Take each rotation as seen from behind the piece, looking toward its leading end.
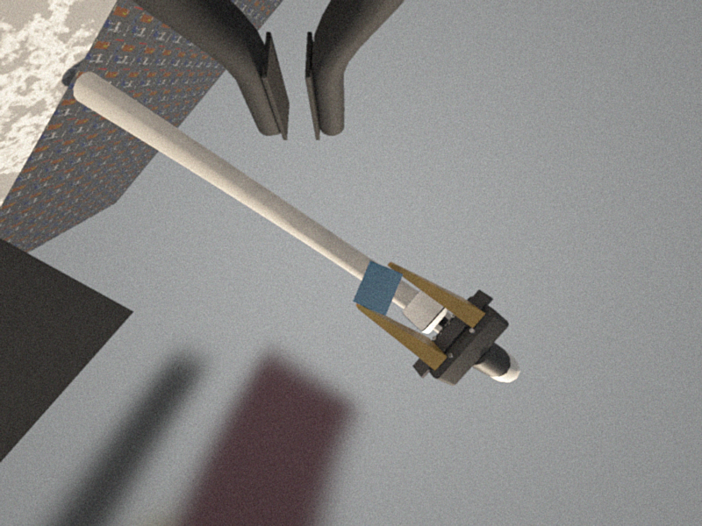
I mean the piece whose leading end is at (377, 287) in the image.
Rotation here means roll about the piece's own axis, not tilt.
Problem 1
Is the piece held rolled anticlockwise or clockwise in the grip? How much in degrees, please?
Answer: clockwise, 15.6°
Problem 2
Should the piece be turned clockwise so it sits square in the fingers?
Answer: no
